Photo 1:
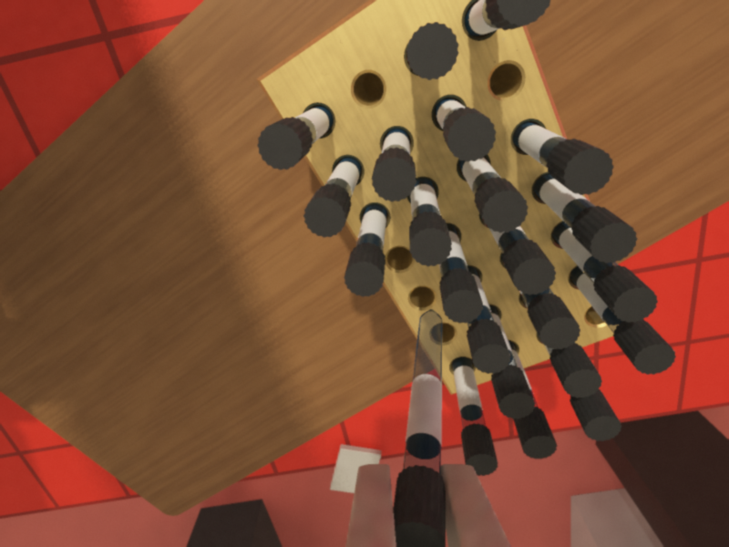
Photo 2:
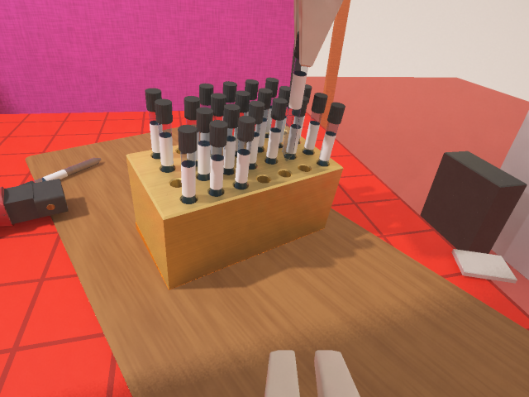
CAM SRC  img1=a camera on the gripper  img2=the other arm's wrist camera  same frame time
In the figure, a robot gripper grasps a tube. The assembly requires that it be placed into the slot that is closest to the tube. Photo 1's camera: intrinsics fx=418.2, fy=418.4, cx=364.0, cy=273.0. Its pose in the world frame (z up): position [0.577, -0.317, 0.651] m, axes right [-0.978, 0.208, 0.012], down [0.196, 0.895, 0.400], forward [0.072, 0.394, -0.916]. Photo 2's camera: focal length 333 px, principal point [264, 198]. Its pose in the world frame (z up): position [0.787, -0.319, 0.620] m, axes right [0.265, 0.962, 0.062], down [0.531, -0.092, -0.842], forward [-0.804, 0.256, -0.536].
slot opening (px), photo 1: [422, 298]
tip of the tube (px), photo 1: [431, 311]
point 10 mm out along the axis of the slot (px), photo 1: [423, 311]
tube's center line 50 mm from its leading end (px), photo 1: [426, 395]
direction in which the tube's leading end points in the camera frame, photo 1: [0.17, -0.40, 0.90]
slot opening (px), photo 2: [284, 173]
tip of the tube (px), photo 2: [286, 160]
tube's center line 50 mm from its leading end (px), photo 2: [295, 100]
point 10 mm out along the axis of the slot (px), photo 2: [286, 162]
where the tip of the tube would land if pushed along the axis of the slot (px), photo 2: [284, 170]
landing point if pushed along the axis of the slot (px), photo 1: [429, 298]
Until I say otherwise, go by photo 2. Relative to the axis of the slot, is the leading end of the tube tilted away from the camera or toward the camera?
away
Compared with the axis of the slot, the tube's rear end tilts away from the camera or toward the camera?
toward
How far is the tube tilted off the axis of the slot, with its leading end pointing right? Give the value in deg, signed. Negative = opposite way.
2
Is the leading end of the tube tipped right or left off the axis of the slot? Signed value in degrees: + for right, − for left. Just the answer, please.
2
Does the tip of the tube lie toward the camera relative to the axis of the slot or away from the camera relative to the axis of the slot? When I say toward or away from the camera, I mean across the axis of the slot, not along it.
away
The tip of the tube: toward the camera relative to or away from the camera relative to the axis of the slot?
away
